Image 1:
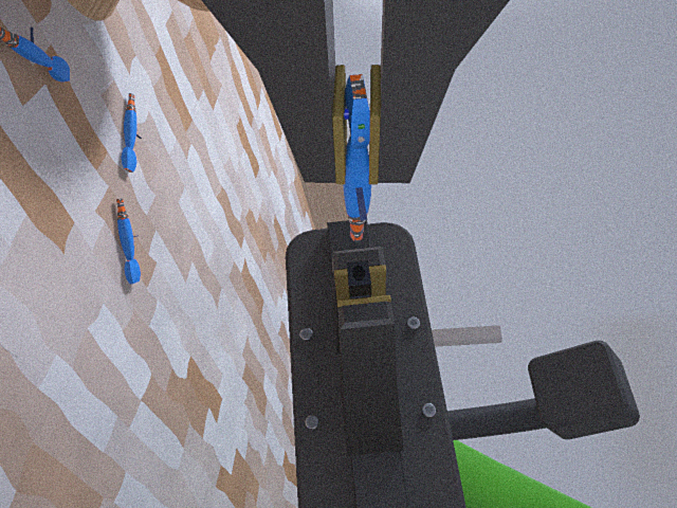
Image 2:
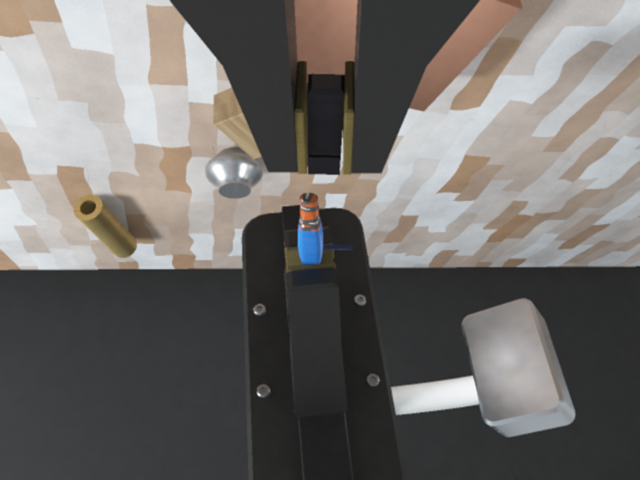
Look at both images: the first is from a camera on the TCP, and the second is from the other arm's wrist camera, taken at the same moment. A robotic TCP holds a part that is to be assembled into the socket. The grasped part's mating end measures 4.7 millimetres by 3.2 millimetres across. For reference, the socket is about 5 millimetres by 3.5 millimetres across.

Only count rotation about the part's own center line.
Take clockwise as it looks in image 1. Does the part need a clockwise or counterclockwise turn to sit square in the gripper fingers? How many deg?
8 deg clockwise
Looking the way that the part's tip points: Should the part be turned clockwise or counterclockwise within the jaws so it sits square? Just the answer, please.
clockwise
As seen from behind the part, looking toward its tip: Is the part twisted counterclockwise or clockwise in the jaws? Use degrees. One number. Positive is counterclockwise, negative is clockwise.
+8
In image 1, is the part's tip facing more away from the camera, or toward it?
away
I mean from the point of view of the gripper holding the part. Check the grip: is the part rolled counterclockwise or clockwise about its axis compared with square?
counterclockwise
